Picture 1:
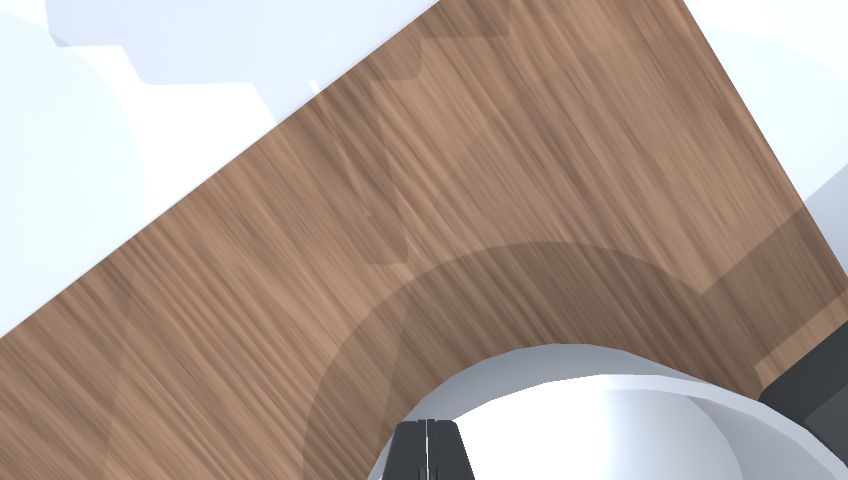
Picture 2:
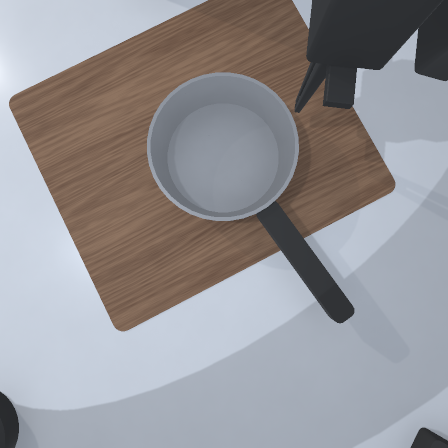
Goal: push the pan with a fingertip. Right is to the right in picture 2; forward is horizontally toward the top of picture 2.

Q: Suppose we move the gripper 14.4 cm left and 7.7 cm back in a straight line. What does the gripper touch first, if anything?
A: Nothing
